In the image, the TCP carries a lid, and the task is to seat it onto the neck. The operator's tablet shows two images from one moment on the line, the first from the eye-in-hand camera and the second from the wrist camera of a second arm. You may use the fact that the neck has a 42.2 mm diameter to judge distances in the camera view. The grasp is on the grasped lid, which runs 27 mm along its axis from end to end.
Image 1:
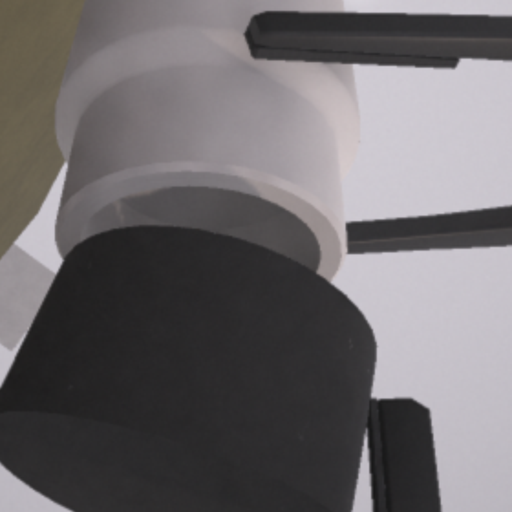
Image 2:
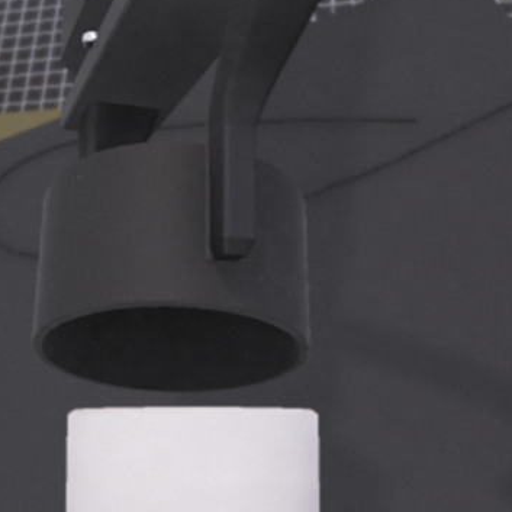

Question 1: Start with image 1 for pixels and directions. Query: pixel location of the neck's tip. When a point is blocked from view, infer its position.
(199, 259)
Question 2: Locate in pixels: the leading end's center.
(212, 331)
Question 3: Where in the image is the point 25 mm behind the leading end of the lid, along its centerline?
(161, 492)
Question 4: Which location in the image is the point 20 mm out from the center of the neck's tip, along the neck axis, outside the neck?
(193, 388)
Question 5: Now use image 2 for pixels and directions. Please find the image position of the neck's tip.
(192, 410)
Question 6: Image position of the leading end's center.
(171, 354)
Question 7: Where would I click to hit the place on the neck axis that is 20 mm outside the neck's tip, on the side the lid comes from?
(192, 295)
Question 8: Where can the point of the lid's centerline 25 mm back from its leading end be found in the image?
(174, 221)
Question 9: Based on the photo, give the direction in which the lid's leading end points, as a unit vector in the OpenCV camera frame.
[-0.02, 0.94, -0.34]
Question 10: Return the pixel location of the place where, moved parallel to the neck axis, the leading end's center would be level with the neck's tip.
(171, 410)
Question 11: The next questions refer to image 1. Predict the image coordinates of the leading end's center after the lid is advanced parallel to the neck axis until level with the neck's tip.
(214, 275)
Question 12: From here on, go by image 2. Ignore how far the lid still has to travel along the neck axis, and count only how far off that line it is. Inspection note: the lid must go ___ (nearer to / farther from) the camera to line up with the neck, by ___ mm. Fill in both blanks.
Farther from, 3.2 mm
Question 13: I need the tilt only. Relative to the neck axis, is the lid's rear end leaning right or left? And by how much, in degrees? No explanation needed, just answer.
Right, 1°
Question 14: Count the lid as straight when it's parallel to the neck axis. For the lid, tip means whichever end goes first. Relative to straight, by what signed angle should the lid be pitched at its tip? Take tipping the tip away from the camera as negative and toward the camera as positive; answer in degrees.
-14°
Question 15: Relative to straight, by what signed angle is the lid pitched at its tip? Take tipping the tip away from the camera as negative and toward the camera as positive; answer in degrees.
+14°
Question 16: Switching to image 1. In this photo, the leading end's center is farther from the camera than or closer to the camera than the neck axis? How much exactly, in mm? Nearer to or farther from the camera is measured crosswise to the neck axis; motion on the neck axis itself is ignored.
Farther, 4.3 mm
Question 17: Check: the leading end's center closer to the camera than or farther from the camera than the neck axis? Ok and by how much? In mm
Farther, 4.3 mm
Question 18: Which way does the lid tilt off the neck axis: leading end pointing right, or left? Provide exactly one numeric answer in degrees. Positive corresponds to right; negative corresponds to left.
13
